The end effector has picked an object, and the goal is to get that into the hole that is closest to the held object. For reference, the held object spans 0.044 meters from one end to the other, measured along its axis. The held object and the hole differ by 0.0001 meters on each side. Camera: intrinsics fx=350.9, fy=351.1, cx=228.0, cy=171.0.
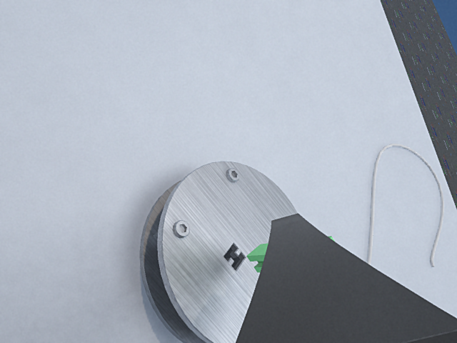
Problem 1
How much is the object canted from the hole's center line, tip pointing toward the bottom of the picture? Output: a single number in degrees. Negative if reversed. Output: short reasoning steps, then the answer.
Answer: Tip at [258, 258]
10 mm back along its center line: [271, 257]
If it were straight, that would be at [276, 253]
The difference has a component of 3.0 px toward the bottom of the picture
At about 2.82 px/mm, that's 3.0 / 2.82 = 1.1 mm
Its back end leans asin(1.1 / 10) = 6° that way, so its tip points toward the top of the picture
Final answer: -6

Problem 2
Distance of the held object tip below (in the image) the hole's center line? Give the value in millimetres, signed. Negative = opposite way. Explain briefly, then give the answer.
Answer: Tip at [258, 258], hole at [234, 256]
Gap along the axis ≈ 15.0 mm
Pushed straight in, it lands at [235, 265]
Its miss has a component of 7.9 px toward the bottom of the picture
Scale that way ≈ 2.44 px/mm
Offset = 7.9 / 2.44 = 3.2 mm
Final answer: +3.2

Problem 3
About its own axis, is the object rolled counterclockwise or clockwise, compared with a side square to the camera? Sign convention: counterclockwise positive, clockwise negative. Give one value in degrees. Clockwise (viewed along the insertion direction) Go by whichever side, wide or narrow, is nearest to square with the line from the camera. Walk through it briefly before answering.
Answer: Across its tip, its midline runs from [253, 249] to [264, 266]
Square to the camera, that would run from [258, 248] to [259, 268]
So it's rolled about 34° counterclockwise
Final answer: +34

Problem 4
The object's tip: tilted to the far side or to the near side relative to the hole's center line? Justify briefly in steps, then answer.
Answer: If it were straight, the object would be seen about 43° from end-on
It's seen about 28° from end-on
Its back end leans 43 - 28 = 15° to the near side, so its tip points to the far side
Final answer: far side

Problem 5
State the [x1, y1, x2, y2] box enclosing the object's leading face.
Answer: [246, 245, 270, 271]

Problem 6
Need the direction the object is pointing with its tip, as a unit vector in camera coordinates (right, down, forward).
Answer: [-0.39, 0.24, 0.89]

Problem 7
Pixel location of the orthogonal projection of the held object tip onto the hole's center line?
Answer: [257, 249]
